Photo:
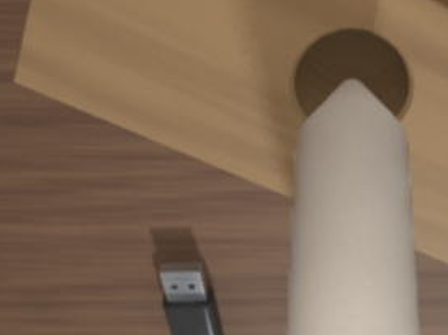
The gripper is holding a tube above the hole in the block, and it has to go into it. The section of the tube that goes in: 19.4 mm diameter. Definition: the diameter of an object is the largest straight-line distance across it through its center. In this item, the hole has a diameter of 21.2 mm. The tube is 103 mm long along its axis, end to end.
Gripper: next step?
It's lined up and straight, so push it straight in.

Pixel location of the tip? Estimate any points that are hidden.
[351, 91]

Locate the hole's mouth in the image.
[351, 89]

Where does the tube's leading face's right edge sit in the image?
[365, 91]

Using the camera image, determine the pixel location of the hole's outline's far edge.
[351, 139]

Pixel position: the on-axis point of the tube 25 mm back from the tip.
[352, 179]

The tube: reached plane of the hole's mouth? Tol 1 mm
yes

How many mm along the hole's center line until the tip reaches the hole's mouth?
0.2 mm

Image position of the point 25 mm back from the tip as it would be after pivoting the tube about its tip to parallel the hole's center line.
[351, 179]

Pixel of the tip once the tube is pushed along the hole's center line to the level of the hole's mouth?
[351, 90]
